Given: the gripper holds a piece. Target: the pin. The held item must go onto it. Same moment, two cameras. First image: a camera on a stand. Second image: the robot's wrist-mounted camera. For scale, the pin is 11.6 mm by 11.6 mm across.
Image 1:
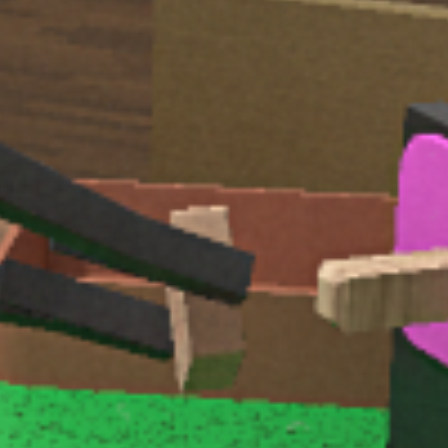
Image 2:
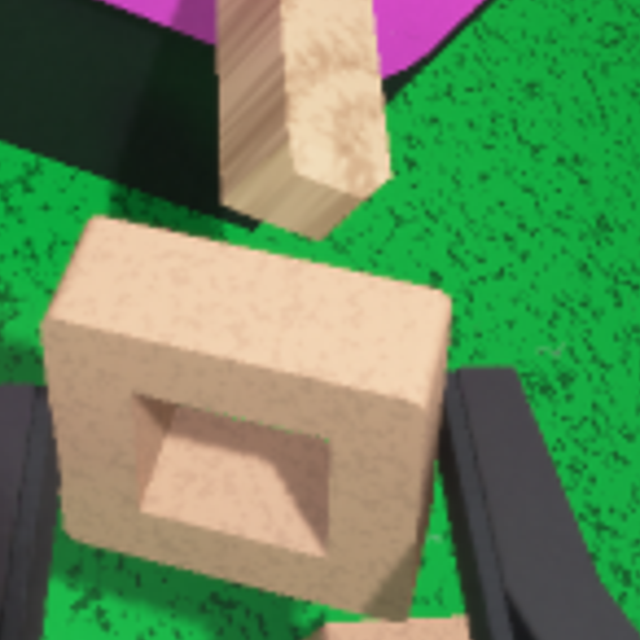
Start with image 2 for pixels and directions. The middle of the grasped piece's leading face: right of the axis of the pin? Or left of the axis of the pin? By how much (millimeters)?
left, 4.4 mm

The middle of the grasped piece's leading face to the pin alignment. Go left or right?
right

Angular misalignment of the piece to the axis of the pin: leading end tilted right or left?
right

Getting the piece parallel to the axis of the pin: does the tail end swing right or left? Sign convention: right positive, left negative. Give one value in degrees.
+17

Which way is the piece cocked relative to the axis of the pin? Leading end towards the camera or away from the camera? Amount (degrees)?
away, 6°

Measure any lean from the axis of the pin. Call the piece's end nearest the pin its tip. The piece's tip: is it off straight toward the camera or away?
Away, by 6°.

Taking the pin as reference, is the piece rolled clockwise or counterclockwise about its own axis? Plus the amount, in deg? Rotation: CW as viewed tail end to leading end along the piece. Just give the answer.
counterclockwise, 34°

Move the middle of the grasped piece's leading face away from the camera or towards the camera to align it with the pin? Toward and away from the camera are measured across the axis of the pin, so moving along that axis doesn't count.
away

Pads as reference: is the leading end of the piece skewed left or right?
right
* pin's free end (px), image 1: (325, 298)
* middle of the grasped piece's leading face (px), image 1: (229, 298)
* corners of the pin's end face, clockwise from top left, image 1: (318, 274), (335, 285), (333, 322), (316, 311)
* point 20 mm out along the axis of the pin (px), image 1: (235, 308)
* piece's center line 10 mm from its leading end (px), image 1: (179, 303)
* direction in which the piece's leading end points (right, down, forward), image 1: [0.99, -0.11, 0.05]
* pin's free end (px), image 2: (306, 207)
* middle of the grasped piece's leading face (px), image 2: (266, 368)
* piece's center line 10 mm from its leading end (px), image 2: (233, 469)
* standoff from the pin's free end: 18.7 mm
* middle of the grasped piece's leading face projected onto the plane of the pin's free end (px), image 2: (258, 186)
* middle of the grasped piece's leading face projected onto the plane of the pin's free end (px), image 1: (313, 288)

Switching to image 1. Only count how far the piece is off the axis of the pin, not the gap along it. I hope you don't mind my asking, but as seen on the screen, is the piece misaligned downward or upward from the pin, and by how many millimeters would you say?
Upward, 2.2 mm

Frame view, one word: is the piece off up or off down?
up
